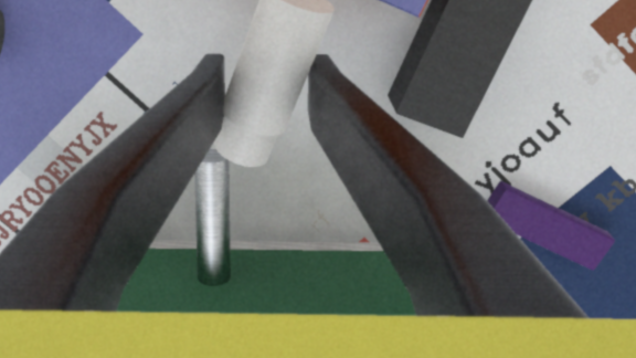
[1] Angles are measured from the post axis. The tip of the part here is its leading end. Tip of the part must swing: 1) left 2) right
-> 2
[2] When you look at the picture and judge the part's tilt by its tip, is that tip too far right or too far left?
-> The tip is too far left.
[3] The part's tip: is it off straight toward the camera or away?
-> Away, by 8°.
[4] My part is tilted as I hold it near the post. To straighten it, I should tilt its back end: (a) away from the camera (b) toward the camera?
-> a
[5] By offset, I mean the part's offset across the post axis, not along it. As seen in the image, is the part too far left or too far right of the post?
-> Too far right
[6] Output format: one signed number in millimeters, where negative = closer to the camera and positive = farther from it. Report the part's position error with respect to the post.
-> -3.1
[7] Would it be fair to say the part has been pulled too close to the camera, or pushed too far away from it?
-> pulled
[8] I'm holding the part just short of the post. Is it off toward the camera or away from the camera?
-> It's off toward the camera.
